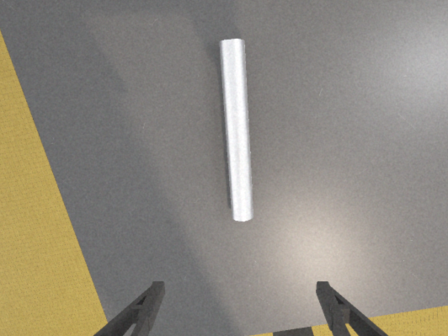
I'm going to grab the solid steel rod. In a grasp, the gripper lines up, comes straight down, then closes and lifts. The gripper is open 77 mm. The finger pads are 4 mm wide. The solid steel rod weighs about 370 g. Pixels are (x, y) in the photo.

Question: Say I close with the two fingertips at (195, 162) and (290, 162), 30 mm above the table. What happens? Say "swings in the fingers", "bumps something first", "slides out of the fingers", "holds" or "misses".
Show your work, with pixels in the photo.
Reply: Way in: clear.
Between the pads: nothing. They close 10 mm short of it.
Answer: misses
